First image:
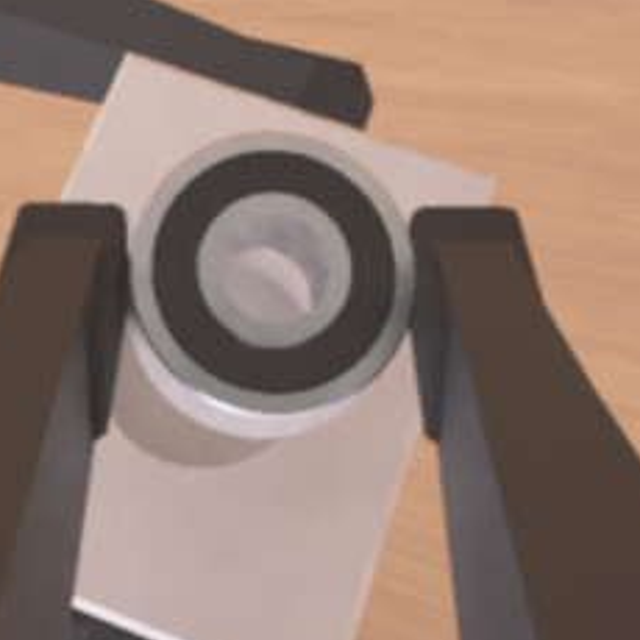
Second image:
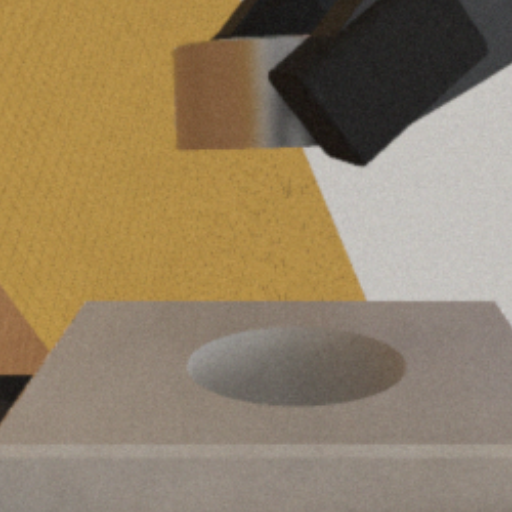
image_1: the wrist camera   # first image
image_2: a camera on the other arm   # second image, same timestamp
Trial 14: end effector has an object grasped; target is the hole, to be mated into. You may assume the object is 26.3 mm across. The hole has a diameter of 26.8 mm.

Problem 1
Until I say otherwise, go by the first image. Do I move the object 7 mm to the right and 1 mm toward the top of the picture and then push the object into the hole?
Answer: No. That move goes the wrong way. Swing the object's tail end 8 degrees to the left, pivoting on its leading end. Shift the object 7 mm to the left and 1 mm toward the top of the picture. Then guide it straight in.
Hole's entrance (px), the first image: [206, 346]
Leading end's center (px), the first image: [260, 298]
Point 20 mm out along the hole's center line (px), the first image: [193, 304]
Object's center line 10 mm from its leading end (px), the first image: [272, 273]
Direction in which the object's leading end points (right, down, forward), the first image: [-0.12, 0.44, 0.89]
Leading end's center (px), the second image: [283, 146]
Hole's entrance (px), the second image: [296, 362]
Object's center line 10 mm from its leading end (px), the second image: [280, 64]
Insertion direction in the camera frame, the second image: [0.00, 0.98, 0.22]
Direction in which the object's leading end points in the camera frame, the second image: [0.03, 1.00, 0.09]
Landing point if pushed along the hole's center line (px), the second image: [283, 343]
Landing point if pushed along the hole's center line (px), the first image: [266, 353]
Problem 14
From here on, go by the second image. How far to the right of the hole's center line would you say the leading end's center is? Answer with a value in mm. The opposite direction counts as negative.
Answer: -2
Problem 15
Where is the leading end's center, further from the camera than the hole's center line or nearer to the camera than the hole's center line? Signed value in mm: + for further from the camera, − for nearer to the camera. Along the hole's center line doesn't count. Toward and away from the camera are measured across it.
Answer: 7
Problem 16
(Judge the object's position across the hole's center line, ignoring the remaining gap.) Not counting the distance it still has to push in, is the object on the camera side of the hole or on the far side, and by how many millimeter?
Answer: On the far side, 7 mm.
